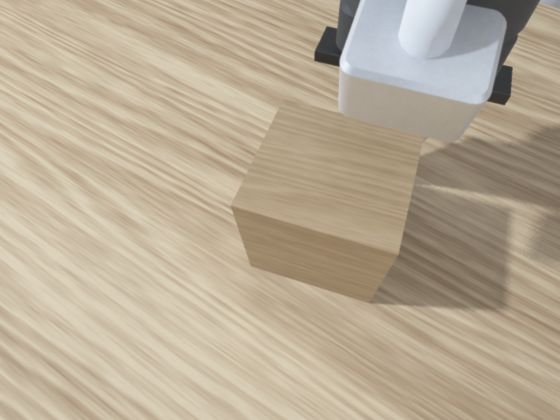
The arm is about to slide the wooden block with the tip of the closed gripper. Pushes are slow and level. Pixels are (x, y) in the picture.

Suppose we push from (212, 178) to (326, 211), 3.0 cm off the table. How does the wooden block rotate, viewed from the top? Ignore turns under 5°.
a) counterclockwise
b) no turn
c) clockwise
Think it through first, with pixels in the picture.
In the picture, it goes mostly right.
The center of mass is at (328, 207).
The push's line passes through the center of mass.
Pushing right, through the center of mass, slides it with almost no turn.
Answer: b
